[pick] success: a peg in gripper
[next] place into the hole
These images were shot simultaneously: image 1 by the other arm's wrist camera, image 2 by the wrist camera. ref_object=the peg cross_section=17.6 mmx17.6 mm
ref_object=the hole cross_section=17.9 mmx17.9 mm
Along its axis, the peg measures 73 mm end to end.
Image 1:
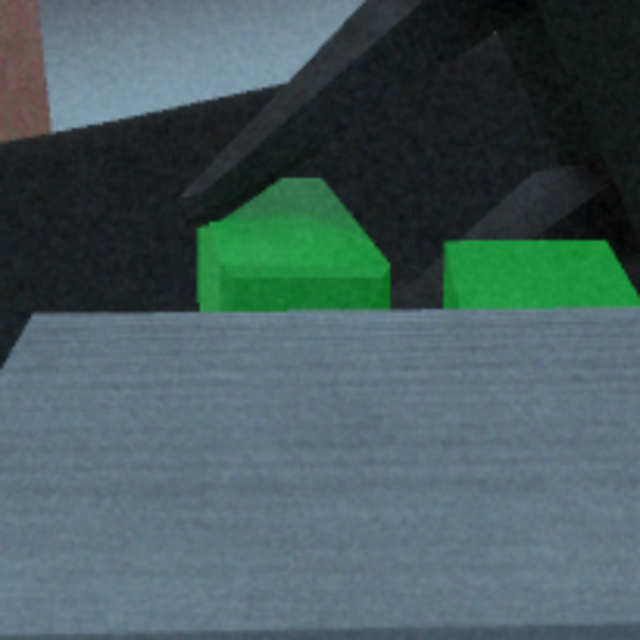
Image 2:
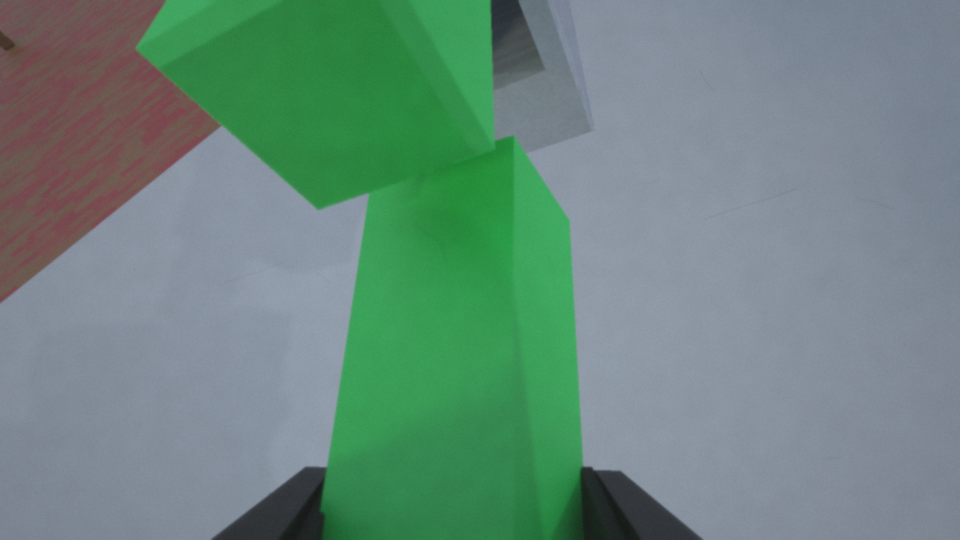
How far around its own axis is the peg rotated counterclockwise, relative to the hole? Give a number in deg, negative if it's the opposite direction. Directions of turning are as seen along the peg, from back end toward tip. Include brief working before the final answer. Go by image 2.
Across its tip, its midline runs from (423, 207) to (535, 177)
Matched to the hole, that would run from (422, 205) to (536, 178)
So it's rolled about 2° counterclockwise
So: 2

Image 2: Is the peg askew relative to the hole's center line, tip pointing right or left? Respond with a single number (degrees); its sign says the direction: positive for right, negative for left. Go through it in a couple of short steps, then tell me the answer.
Tip at (476, 192)
30 mm back along its center line: (465, 457)
If it were straight, that would be at (476, 450)
The difference has a component of 10.8 px left
At about 11.01 px/mm, that's 10.8 / 11.01 = 1.0 mm
Its back end leans asin(1.0 / 30) = 2° that way, so its tip points right
So: 2

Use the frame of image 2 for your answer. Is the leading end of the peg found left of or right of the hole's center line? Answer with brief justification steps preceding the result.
Tip at (476, 192), hole at (469, 44)
Gap along the axis ≈ 27.9 mm
Pushed straight in, it lands at (476, 55)
Its miss has a component of 7.1 px right
Scale that way ≈ 6.64 px/mm
Offset = 7.1 / 6.64 = 1.1 mm
So: right

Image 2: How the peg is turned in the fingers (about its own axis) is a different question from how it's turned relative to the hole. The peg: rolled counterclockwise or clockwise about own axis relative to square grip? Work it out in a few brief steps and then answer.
Across its tip, its midline runs from (423, 207) to (535, 177)
Square in the fingers, that would run from (413, 190) to (538, 195)
So it's rolled about 29° counterclockwise
So: counterclockwise

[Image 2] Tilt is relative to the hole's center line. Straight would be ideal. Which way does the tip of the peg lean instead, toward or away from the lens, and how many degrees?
Toward the lens, 8°

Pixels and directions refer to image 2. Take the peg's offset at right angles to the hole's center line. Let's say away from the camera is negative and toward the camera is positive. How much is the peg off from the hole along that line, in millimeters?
-1.8 mm

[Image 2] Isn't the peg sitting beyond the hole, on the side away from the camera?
Yes
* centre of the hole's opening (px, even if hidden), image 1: (324, 450)
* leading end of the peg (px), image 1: (306, 350)
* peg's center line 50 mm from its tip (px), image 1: (271, 265)
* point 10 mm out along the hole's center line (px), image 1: (325, 411)
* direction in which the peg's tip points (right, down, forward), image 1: [0.15, 0.24, -0.96]
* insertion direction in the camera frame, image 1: [0.04, 0.33, -0.94]
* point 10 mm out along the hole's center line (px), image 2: (468, 86)
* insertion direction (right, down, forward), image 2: [0.00, -0.84, 0.55]
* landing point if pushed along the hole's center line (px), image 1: (300, 448)
